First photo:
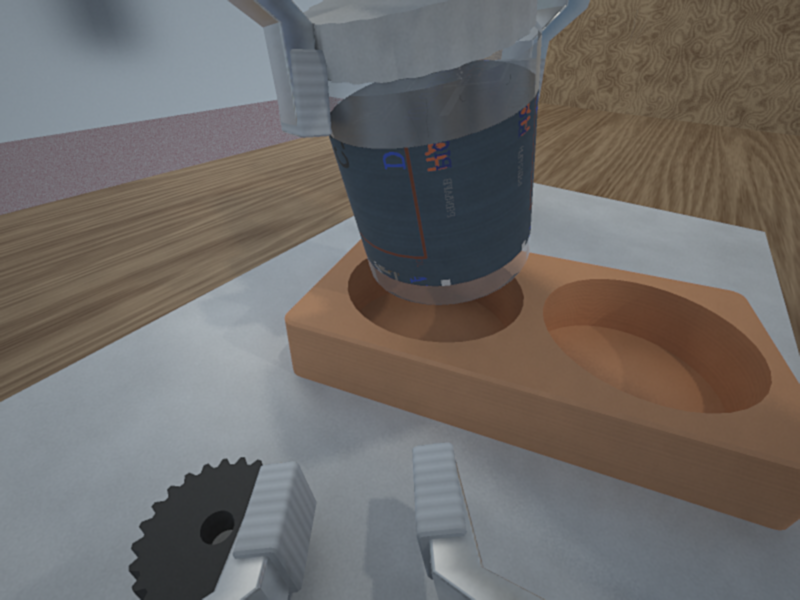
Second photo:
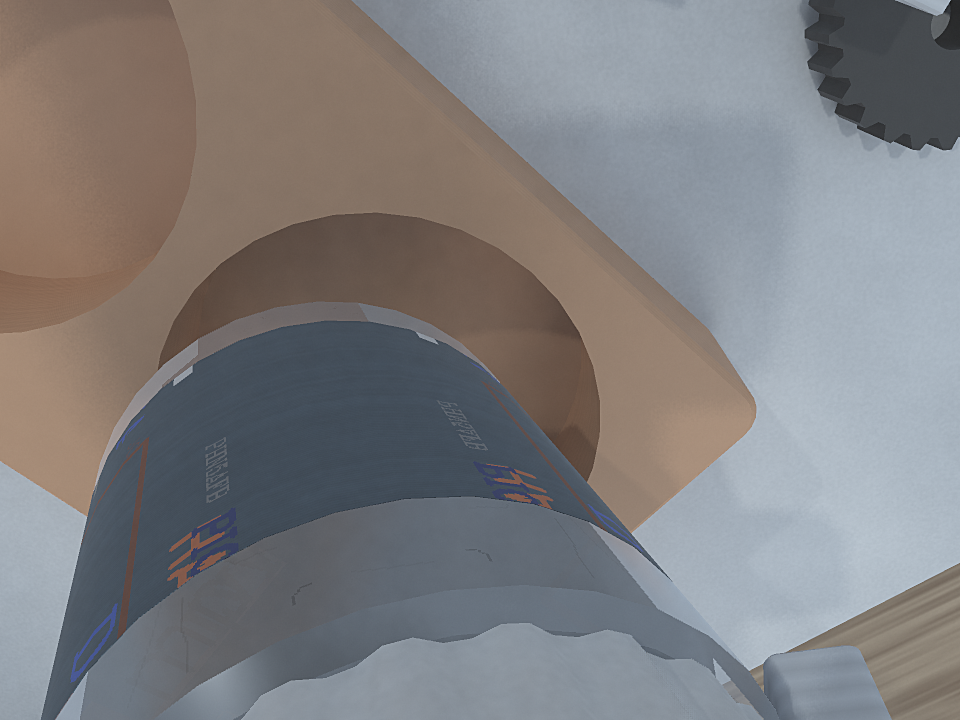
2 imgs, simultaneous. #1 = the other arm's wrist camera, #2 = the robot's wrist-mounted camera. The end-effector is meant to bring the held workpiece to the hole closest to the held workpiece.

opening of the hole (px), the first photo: (434, 284)
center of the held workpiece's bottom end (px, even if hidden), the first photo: (447, 251)
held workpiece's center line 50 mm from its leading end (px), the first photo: (430, 126)
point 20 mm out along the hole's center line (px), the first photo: (439, 239)
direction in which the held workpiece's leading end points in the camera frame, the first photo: [0.20, 0.69, 0.70]
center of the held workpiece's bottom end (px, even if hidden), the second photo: (323, 501)
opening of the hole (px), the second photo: (379, 429)
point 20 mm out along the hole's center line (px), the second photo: (366, 501)
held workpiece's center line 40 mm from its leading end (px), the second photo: (370, 677)
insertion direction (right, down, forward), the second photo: [-0.02, -0.41, 0.91]
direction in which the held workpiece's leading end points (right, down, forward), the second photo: [-0.28, -0.33, 0.90]
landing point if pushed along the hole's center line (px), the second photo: (333, 464)
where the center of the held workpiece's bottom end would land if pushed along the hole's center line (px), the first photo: (444, 273)

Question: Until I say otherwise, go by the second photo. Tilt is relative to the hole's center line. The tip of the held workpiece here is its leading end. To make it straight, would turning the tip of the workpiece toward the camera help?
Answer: Yes

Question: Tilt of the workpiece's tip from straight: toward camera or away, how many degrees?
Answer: Away, 8°

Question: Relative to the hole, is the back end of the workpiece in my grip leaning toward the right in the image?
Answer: Yes

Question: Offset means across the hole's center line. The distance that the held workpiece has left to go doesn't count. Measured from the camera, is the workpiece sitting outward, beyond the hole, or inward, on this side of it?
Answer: Outward

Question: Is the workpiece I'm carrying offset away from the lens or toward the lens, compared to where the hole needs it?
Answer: It's offset away from the lens.

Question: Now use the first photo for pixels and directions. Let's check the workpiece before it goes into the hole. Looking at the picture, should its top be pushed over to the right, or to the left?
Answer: Right
